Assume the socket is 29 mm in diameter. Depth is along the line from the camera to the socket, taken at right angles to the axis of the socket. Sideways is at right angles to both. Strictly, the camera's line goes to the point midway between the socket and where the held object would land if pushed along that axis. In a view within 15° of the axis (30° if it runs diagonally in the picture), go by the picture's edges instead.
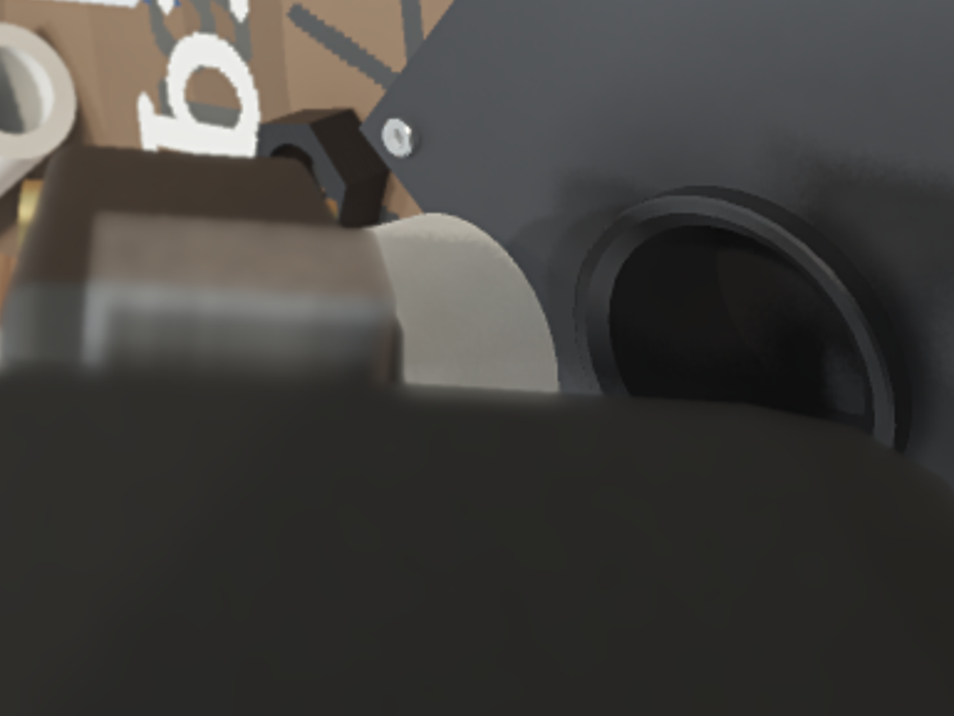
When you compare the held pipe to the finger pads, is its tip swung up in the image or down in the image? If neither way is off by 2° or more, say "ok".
ok

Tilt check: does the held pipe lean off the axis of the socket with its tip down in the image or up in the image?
down

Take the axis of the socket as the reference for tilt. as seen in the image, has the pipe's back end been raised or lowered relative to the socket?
it's been raised.

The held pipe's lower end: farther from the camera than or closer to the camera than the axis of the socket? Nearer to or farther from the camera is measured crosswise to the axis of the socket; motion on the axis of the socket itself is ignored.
farther

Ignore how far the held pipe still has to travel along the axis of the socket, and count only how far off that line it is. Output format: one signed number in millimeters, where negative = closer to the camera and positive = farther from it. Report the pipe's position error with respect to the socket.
13.9
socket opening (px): [718, 366]
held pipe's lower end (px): [455, 344]

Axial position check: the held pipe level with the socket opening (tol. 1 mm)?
no
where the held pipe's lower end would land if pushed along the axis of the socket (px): [554, 291]
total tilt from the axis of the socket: 6°
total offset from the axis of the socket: 0.0204 m
